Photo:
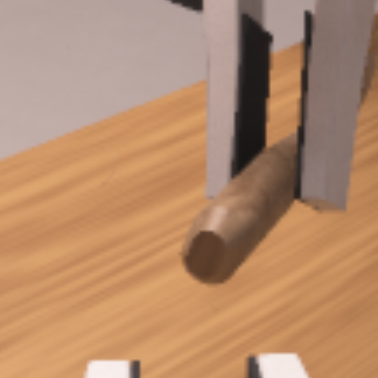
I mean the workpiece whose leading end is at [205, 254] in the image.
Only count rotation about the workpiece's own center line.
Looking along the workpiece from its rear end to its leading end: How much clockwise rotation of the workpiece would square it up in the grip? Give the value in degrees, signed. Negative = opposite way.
29
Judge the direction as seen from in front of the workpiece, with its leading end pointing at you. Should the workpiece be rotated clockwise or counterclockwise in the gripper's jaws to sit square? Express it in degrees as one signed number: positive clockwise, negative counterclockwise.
-29
